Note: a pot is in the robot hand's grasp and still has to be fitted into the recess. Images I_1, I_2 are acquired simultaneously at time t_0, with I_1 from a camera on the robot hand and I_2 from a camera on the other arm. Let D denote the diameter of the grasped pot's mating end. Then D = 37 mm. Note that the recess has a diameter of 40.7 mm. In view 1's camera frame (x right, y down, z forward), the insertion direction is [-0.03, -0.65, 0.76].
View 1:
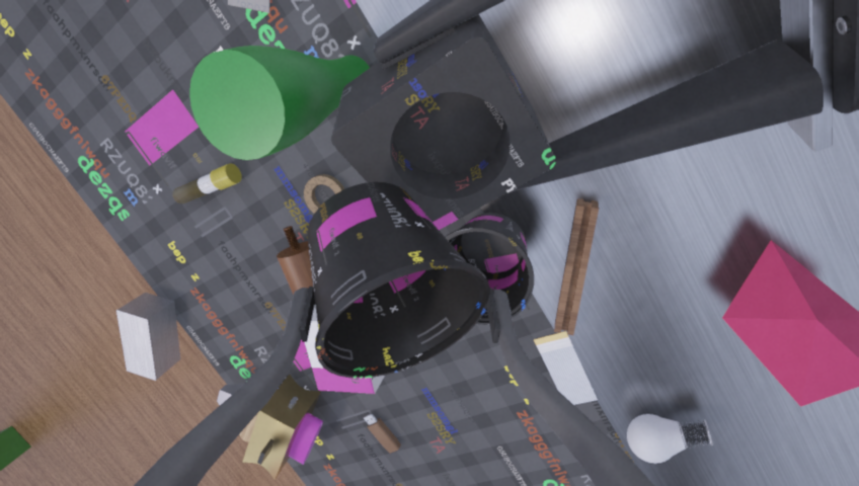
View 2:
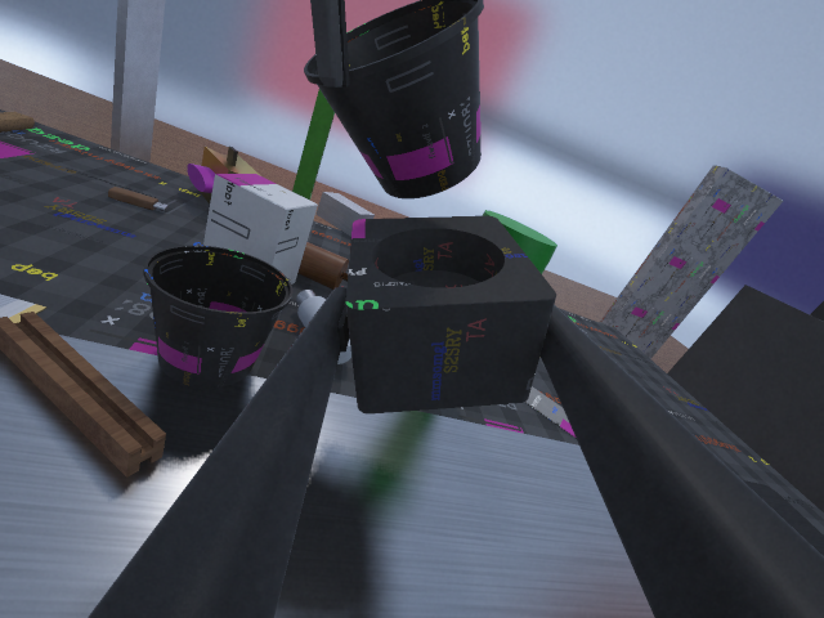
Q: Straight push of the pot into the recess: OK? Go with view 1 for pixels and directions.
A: Not yet. Swing the pot's rear end 21° left and 10° towards the camera, pivoting on its leading end. Move the pot 29 mm right and 19 mm towards the camera. Then push it straight in.
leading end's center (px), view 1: (362, 224)
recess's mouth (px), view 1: (450, 149)
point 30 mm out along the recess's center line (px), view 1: (456, 201)
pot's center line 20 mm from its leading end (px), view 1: (382, 269)
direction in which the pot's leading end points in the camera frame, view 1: [-0.38, -0.72, 0.58]
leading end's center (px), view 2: (429, 167)
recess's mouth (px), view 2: (437, 253)
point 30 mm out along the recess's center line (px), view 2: (443, 149)
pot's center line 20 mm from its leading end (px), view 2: (412, 111)
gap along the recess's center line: 17 mm
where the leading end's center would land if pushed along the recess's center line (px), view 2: (428, 213)
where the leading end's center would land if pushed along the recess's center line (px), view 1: (366, 195)
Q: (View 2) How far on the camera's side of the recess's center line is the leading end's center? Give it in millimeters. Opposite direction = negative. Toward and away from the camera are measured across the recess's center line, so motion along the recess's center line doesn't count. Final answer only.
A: -35
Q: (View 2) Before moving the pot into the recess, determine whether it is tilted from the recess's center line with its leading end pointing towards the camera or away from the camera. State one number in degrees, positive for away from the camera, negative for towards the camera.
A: 15
